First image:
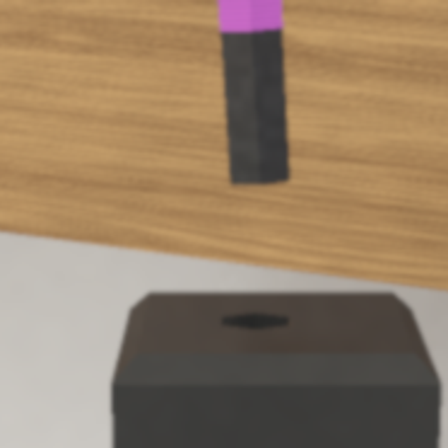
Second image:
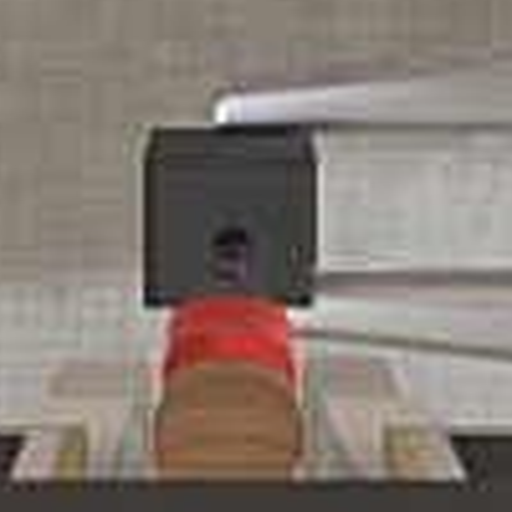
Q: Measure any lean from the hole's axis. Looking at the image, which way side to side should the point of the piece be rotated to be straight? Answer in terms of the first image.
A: Left
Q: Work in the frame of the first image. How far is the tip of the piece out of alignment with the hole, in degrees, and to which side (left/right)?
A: 3.6 degrees, right
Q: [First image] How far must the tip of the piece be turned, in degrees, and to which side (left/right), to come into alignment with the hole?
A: 3.6 degrees, left
